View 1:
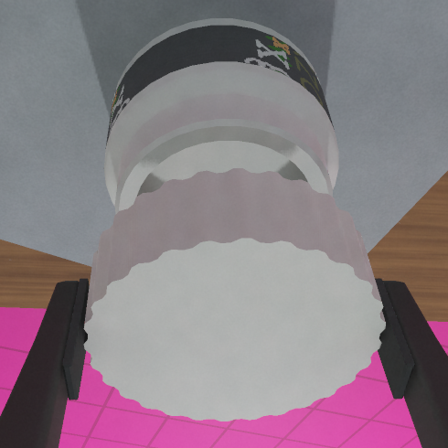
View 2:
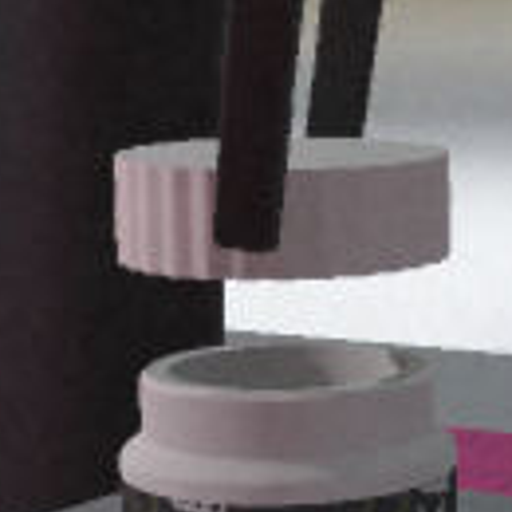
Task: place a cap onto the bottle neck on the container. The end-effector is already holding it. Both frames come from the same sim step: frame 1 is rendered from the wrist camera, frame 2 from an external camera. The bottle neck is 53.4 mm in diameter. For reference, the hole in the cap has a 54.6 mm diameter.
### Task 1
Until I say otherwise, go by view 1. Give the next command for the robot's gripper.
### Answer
It's lined up and straight, so push it straight on.
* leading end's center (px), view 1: [227, 277]
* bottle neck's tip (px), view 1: [223, 215]
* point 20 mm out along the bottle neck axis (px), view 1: [227, 275]
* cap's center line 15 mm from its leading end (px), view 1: [232, 330]
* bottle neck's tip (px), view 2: [288, 365]
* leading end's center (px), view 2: [286, 255]
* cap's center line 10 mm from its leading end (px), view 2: [285, 201]
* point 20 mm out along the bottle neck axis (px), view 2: [286, 258]
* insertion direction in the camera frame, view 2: [0.00, 0.99, 0.15]
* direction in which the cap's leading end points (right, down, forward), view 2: [-0.01, 0.99, 0.16]
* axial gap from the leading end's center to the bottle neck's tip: 21 mm
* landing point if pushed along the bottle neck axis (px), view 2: [288, 365]
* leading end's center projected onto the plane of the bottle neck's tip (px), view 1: [223, 215]
